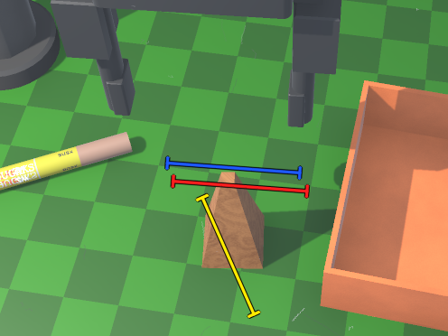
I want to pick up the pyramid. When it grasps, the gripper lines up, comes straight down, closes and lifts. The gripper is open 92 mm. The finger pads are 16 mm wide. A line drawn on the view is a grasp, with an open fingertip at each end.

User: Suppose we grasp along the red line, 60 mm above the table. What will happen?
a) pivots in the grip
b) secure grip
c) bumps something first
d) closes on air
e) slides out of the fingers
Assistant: b
